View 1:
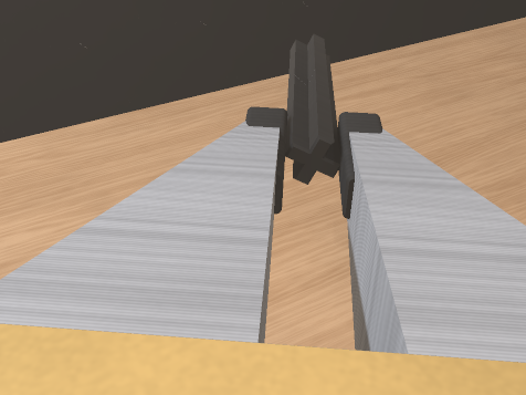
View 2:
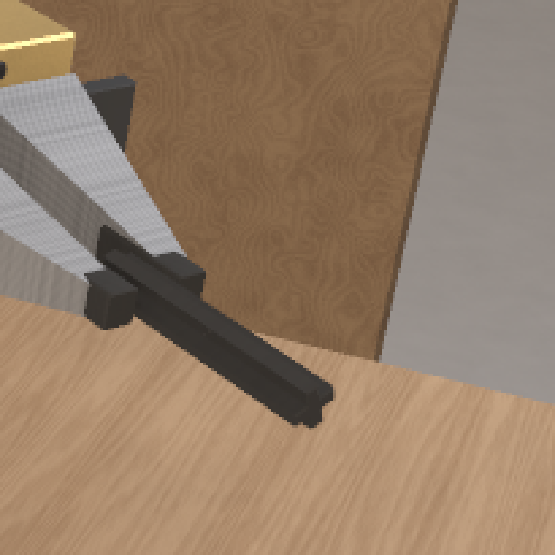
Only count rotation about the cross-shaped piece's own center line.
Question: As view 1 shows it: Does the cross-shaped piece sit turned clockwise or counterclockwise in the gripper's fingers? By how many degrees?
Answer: 24 degrees clockwise
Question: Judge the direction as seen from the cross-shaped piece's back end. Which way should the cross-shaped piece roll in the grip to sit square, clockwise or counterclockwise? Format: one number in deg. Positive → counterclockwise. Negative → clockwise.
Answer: 24
